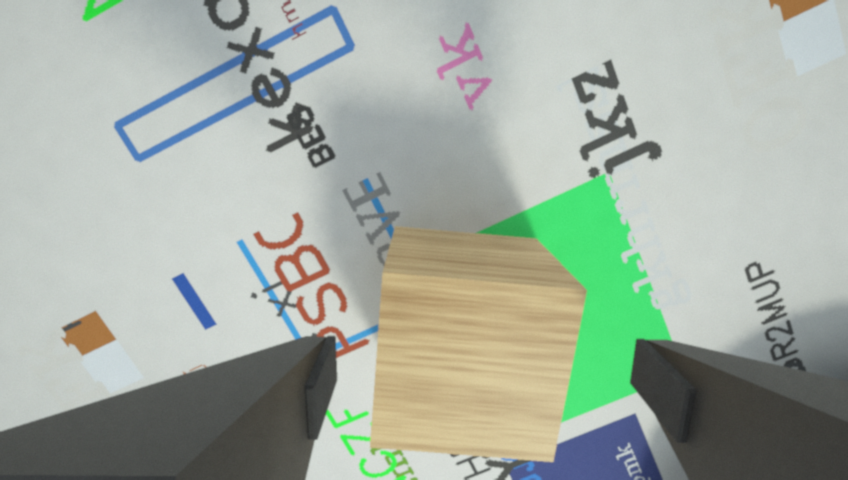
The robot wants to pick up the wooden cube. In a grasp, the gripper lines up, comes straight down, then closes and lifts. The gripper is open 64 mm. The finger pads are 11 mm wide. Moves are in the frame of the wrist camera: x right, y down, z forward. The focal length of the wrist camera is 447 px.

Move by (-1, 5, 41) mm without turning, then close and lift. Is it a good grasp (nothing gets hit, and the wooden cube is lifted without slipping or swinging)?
Yes.
